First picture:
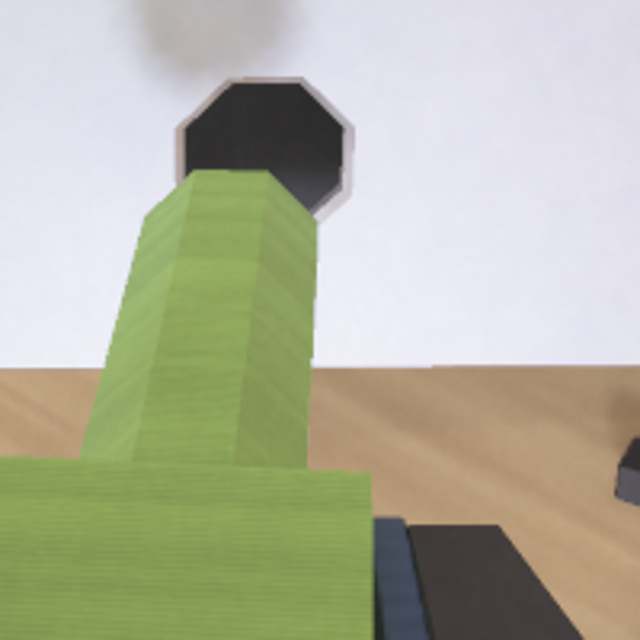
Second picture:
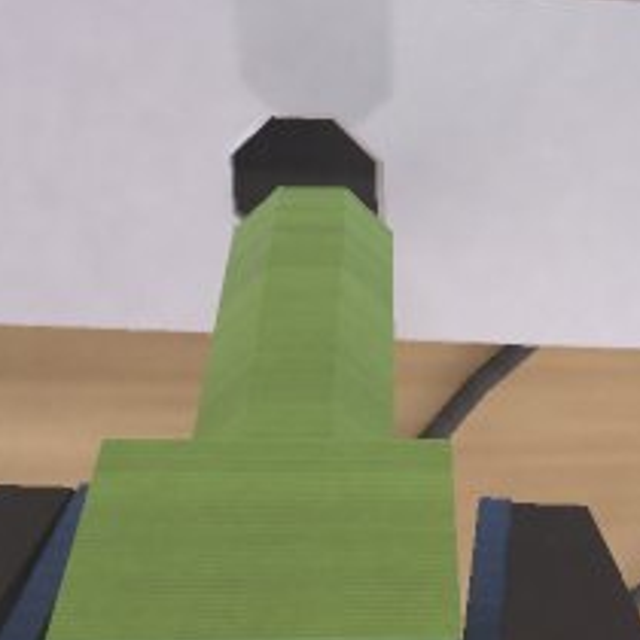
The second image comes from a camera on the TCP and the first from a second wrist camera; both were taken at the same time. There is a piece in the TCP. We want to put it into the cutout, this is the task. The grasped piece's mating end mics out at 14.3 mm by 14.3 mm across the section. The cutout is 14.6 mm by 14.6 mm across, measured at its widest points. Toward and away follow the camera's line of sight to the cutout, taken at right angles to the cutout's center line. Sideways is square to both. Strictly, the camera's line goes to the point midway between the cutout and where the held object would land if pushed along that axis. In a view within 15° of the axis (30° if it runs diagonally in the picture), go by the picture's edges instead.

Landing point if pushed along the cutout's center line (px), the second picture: (339, 193)
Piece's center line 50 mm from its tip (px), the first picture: (182, 562)
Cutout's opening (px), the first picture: (264, 162)
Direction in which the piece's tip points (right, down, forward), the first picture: [0.09, -0.44, 0.89]
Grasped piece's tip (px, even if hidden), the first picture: (231, 247)
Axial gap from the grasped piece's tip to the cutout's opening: 19 mm
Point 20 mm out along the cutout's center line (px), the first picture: (275, 254)
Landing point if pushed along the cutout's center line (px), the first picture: (225, 161)
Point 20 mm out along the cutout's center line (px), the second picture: (274, 257)
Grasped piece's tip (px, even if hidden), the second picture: (315, 256)
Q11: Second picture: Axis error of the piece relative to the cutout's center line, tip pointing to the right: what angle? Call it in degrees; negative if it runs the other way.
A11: -6
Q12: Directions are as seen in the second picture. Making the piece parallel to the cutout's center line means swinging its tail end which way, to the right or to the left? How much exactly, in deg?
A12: Left, 6 degrees
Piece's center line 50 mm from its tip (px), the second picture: (290, 525)
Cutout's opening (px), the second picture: (303, 190)
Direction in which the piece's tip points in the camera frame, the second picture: [-0.17, -0.48, 0.86]
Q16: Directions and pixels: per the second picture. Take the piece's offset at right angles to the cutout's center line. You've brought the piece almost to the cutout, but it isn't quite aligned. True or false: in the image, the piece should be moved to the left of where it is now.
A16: True
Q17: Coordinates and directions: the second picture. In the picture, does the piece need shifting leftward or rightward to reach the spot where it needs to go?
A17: It needs shifting leftward.
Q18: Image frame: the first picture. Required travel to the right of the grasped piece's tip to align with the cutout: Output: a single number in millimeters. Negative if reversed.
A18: 4
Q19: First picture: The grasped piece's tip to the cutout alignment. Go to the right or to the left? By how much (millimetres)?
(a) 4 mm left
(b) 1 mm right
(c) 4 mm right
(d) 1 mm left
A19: c
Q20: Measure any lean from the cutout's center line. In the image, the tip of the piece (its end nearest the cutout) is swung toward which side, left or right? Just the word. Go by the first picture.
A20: right
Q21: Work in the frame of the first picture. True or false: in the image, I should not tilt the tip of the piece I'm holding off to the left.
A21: False
